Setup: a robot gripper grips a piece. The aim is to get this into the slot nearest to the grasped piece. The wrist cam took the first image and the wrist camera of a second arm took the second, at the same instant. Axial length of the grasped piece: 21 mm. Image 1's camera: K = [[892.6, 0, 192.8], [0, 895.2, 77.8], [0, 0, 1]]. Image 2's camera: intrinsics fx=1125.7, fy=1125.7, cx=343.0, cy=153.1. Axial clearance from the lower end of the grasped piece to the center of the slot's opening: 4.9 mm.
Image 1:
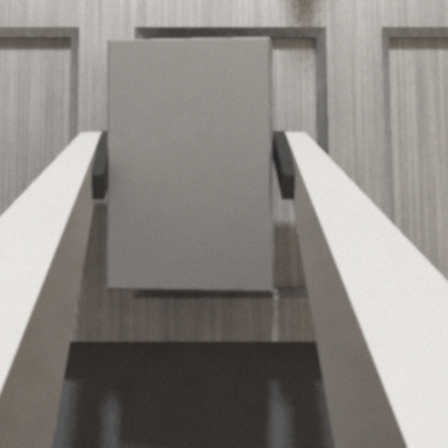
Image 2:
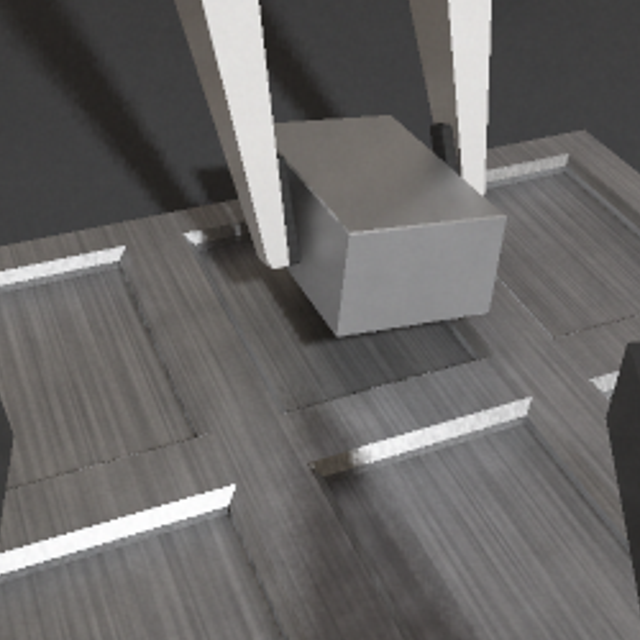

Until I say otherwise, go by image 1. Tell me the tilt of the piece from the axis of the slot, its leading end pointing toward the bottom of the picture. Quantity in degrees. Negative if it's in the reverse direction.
-4

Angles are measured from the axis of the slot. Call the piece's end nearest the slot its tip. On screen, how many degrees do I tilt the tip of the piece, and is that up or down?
4°, down

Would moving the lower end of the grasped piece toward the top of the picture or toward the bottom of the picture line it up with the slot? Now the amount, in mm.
Up, 0.2 mm

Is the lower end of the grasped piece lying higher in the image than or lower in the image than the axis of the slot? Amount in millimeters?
Lower, 0.2 mm

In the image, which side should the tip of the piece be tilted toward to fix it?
Left

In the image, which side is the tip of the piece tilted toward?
Right
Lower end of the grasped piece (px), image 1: [199, 160]
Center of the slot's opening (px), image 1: [230, 160]
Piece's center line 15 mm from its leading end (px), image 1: [191, 162]
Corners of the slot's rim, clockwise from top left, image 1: [143, 35], [317, 35], [321, 288], [141, 288]
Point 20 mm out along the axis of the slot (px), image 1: [235, 156]
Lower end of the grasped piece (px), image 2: [360, 262]
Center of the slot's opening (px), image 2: [328, 290]
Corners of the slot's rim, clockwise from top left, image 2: [194, 236], [360, 202], [481, 350], [287, 403]
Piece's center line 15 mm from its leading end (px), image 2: [369, 193]
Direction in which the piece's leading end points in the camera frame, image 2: [-0.11, 0.91, 0.41]
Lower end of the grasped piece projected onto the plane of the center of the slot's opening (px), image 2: [359, 282]
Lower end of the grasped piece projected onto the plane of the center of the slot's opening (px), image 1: [199, 160]
